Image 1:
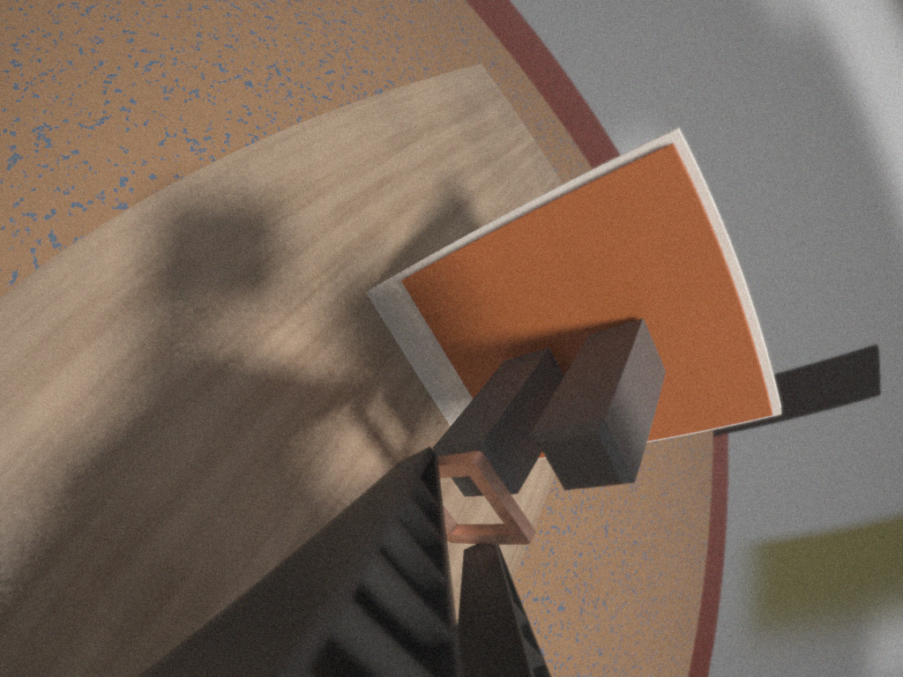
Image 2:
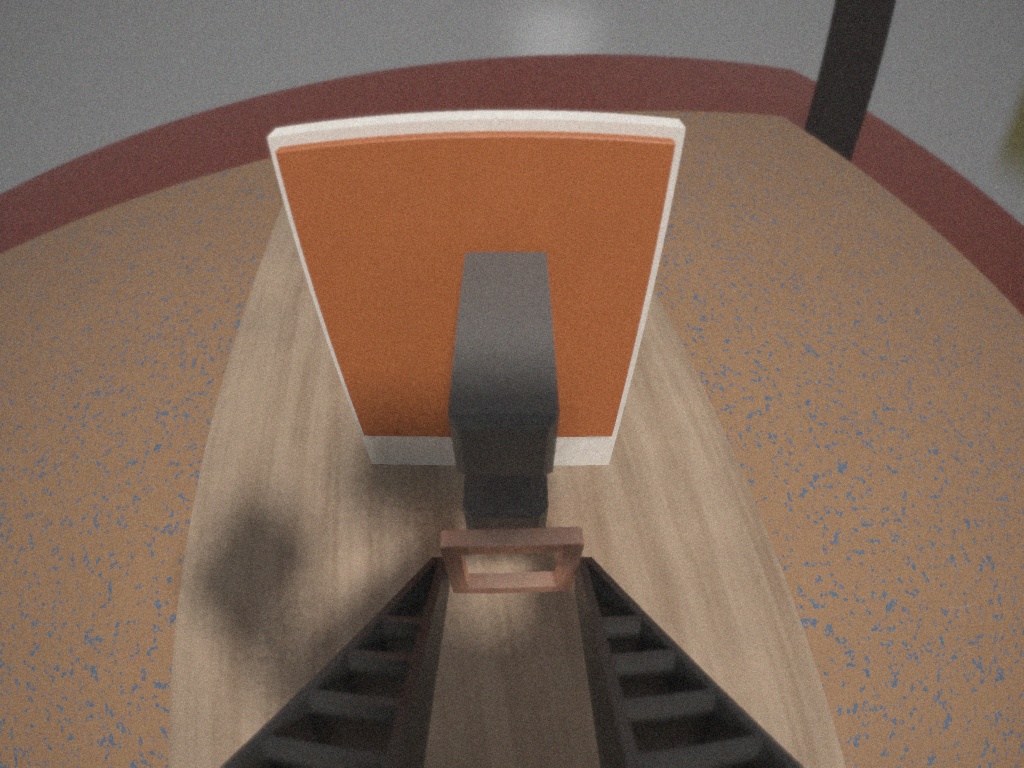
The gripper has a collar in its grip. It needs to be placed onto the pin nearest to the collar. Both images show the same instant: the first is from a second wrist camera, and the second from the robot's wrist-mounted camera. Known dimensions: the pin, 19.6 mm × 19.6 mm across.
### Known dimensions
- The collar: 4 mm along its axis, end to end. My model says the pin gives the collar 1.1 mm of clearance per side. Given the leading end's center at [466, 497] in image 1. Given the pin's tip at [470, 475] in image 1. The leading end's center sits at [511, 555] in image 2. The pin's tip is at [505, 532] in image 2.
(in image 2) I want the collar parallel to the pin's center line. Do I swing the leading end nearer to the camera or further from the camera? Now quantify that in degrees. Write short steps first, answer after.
If it were straight, the collar would be seen about 68° from end-on
It's seen about 67° from end-on
Its rear end leans 68 - 67 = 1° nearer to the camera, so its leading end points further from the camera
Answer: 1° nearer
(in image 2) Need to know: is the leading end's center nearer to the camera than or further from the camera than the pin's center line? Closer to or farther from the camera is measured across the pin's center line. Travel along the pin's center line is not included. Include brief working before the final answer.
Image 2: leading end at [511, 555], pin at [505, 532]
Image 1: leading end at [466, 497], pin at [470, 475]
Let g be the gap along the axis, d the offset away from image 2's camera, and s the offset to the right in image 2
s ≈ 1.4 mm
In image 2 it looks 5.6 mm out along the axis: 0.91 g + 0.42 d = 5.6
In image 1 it looks 2.5 mm across the axis (right is positive): -0.57 d + 0.82 s = 2.5
Solving: g = 7.2 mm, d = -2.4 mm
Answer: nearer
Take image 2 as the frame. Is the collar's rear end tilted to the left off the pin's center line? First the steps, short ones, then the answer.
Leading end at [511, 555]
10 mm back along its center line: [512, 596]
If it were straight, that would be at [511, 596]
The difference has a component of 1.2 px to the right
At about 4.49 px/mm, that's 1.2 / 4.49 = 0.3 mm
Its rear end leans asin(0.3 / 10) = 2° that way, so its leading end points to the left
Answer: no
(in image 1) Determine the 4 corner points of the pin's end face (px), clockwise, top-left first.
[436, 457], [478, 451], [505, 494], [464, 496]
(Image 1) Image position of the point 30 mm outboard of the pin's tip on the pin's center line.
[411, 556]
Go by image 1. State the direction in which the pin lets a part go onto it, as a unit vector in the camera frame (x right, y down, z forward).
[0.50, -0.48, 0.72]
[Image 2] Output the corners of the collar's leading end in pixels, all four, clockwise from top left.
[439, 528], [583, 525], [569, 576], [453, 578]
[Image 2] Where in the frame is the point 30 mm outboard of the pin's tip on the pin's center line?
[505, 652]
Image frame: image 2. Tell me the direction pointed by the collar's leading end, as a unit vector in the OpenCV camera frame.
[-0.03, -0.74, 0.67]
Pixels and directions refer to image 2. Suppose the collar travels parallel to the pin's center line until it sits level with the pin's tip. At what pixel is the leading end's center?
[511, 527]
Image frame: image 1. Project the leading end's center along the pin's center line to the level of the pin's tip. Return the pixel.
[479, 478]
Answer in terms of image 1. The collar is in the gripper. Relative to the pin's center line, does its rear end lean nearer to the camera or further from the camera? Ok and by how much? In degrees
0°
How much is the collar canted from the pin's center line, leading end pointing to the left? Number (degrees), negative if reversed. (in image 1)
2
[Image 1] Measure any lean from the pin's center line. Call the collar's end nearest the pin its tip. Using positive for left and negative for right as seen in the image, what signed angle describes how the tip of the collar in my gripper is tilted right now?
2°
